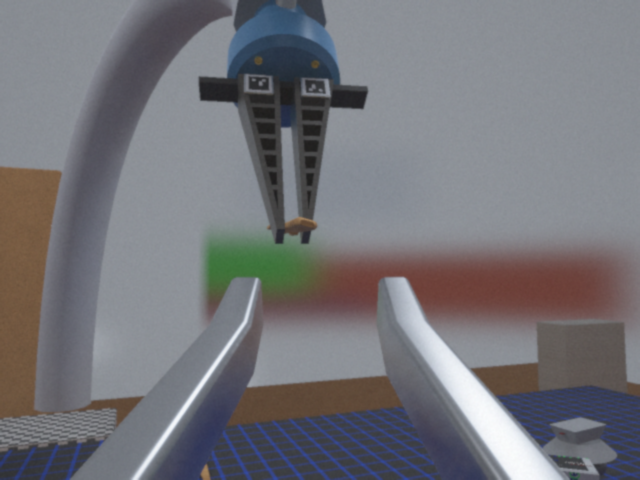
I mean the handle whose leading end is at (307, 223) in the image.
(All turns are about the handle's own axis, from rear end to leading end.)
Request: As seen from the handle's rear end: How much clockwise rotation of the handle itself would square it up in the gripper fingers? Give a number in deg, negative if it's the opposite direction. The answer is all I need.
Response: 14
